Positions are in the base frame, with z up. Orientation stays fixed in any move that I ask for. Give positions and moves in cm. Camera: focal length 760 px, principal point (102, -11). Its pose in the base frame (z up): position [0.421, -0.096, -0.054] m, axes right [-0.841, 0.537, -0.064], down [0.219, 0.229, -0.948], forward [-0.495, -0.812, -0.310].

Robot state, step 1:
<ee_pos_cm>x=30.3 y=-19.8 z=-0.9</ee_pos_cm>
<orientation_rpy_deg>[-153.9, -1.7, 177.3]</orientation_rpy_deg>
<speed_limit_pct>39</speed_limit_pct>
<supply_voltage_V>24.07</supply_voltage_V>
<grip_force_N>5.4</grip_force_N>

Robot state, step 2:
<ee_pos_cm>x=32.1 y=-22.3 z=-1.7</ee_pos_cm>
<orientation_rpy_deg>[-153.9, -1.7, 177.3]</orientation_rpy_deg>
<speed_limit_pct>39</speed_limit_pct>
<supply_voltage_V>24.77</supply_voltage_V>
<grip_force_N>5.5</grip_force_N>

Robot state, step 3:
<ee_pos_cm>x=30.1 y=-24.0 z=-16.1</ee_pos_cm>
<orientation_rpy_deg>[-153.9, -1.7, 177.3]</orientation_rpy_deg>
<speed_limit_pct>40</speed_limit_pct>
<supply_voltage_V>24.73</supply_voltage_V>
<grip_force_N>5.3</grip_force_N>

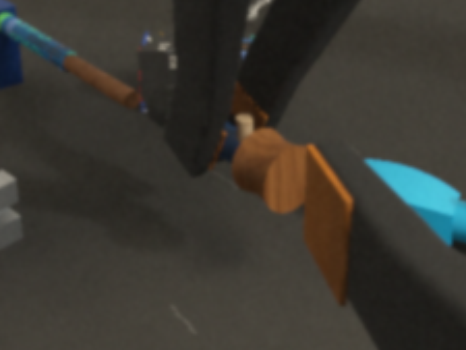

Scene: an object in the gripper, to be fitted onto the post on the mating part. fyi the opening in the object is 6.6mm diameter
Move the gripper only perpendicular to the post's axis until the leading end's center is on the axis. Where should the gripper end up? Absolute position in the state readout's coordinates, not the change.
x=30.2 y=-24.0 z=-16.6
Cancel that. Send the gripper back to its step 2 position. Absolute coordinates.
x=32.1 y=-22.3 z=-1.7
